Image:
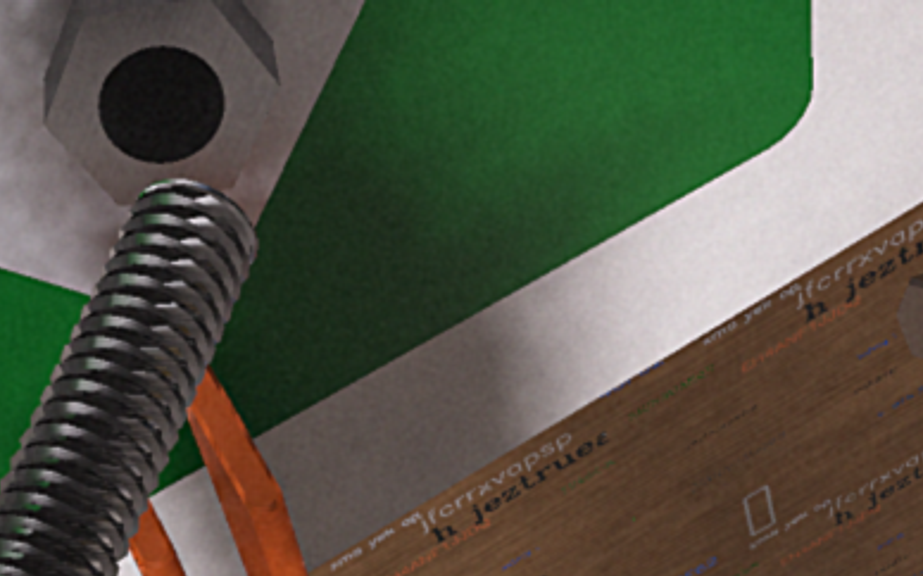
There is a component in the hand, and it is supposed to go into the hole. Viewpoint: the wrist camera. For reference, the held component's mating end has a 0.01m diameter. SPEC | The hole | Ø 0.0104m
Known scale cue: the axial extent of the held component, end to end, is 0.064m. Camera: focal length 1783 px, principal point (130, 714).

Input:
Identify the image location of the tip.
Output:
(197, 224)
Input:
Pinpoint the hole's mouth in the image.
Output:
(161, 106)
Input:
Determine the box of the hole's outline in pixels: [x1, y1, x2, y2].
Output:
[98, 45, 224, 163]
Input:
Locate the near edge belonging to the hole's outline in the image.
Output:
(155, 46)
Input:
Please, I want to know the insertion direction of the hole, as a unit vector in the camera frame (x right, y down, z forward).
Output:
[-0.03, -0.73, 0.68]
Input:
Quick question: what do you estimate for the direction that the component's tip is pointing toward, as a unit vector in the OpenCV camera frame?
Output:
[0.35, -0.85, 0.39]
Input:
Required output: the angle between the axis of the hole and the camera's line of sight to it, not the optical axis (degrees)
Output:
29°
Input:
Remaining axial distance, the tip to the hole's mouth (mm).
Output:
19.7 mm
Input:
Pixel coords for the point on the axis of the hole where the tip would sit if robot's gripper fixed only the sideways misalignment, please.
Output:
(172, 240)
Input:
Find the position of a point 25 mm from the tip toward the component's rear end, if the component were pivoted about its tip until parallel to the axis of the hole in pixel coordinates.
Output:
(219, 437)
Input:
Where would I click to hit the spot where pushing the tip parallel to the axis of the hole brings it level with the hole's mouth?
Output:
(184, 91)
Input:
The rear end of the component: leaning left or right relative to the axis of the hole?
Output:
left
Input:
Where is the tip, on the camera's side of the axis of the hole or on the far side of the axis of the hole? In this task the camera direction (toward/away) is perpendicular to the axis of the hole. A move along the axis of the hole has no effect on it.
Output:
camera's side
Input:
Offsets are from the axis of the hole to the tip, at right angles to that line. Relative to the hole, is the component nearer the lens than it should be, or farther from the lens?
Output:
Nearer
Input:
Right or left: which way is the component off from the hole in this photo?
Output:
It's off to the right.
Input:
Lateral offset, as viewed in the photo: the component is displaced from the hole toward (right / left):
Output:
Right
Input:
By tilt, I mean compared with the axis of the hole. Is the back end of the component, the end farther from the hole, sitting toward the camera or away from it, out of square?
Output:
Away from it
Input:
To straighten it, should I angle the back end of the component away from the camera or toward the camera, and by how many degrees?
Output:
Toward the camera, 16 degrees
